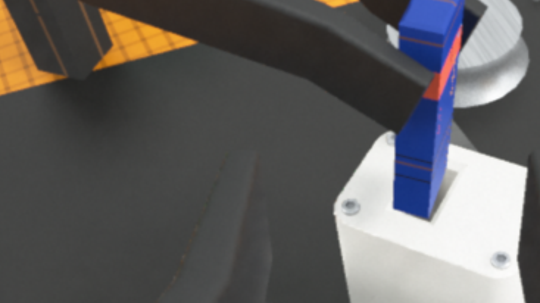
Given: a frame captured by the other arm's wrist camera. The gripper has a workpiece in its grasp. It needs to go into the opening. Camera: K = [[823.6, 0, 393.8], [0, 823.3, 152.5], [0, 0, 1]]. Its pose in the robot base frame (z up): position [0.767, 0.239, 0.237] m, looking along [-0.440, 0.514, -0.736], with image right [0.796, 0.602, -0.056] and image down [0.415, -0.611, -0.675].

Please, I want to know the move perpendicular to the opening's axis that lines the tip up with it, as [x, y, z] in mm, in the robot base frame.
[-4.5, 9.3, 0.0]
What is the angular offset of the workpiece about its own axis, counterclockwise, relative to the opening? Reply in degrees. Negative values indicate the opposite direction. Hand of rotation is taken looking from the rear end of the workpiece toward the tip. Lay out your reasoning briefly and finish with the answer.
Across its tip, its midline runs from (405, 186) to (434, 193)
Matched to the opening, that would run from (406, 184) to (433, 194)
So it's rolled about 9° counterclockwise
So: 9
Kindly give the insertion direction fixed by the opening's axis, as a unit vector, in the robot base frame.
[0.00, 0.00, -1.00]
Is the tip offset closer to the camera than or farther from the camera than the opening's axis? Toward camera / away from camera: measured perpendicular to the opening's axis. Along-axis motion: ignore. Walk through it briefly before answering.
Tip at (420, 189), opening at (427, 186)
Gap along the axis ≈ 10.8 mm
Pushed straight in, it lands at (421, 214)
Its miss has a component of 27.4 px closer to the camera
Scale that way ≈ 2.72 px/mm
Offset = 27.4 / 2.72 = 10.1 mm
So: closer
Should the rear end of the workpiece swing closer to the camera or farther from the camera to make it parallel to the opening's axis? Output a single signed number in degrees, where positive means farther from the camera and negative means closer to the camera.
-1
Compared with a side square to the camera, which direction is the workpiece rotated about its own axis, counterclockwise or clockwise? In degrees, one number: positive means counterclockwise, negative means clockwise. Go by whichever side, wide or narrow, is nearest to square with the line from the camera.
-13
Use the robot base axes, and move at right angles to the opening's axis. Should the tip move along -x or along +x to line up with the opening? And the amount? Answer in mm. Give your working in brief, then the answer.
Move right ≈ 2.1 mm, along [0.79, 0.61, 0.00]
Move farther from the camera ≈ 10.1 mm, along [-0.61, 0.79, 0.00]
x: 2.1 × 0.79 + 10.1 × -0.61 = -4.5 mm
So: -x, 4.5 mm
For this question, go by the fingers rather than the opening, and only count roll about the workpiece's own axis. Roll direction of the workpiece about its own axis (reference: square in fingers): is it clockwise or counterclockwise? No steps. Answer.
counterclockwise
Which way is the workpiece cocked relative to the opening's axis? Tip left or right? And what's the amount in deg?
left, 5°
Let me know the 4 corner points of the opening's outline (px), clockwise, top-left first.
(425, 156), (459, 167), (430, 218), (394, 206)
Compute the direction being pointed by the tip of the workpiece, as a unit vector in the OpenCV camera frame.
[-0.02, 0.69, 0.72]
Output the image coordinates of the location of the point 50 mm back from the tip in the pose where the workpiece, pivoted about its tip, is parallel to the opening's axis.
(412, 48)
